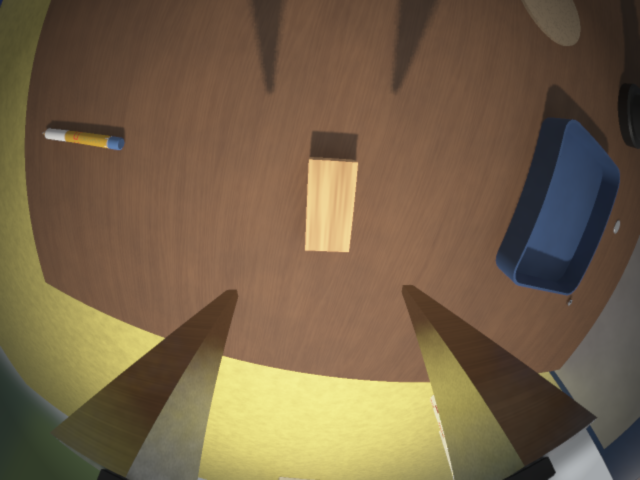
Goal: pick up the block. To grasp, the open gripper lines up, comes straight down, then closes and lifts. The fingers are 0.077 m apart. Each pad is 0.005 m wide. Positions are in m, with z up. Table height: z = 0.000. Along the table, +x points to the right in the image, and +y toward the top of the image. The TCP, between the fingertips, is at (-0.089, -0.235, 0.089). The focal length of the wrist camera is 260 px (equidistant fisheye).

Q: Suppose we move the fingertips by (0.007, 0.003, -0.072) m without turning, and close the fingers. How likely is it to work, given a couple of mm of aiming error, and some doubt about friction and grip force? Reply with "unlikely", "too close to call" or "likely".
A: too close to call

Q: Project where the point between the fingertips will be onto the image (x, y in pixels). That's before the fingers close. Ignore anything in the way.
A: (328, 228)

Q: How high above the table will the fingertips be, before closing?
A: 0.017 m

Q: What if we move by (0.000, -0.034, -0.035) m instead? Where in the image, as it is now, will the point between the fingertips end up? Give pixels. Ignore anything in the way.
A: (319, 303)

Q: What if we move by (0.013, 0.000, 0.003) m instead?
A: (350, 296)

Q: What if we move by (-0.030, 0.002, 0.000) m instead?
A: (254, 288)

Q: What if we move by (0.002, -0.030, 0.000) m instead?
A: (323, 338)

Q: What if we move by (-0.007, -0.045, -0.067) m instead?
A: (309, 289)

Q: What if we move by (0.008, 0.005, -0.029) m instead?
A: (333, 254)

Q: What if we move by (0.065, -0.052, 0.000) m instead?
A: (426, 356)

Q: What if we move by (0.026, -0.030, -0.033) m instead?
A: (361, 300)
